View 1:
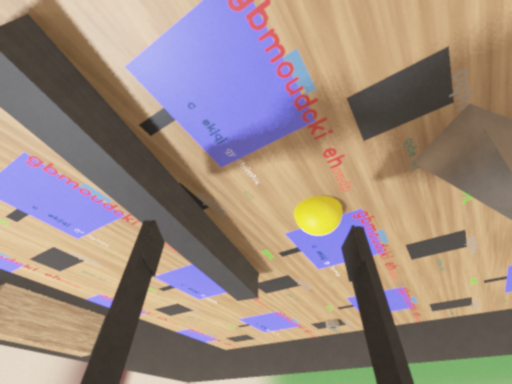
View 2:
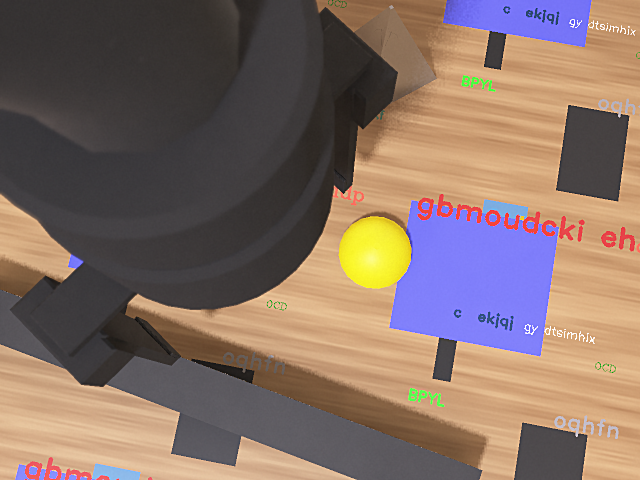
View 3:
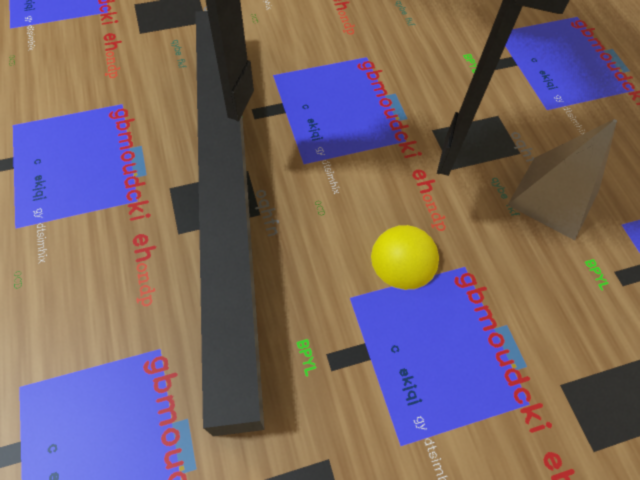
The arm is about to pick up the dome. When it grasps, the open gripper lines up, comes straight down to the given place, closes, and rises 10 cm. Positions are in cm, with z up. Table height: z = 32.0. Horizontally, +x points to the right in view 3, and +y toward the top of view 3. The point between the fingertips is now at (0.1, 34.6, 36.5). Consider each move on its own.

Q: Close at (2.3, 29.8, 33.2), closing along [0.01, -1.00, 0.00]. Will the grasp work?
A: No.

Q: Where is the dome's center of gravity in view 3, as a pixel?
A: (406, 253)

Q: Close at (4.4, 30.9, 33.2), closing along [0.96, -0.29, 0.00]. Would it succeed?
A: No
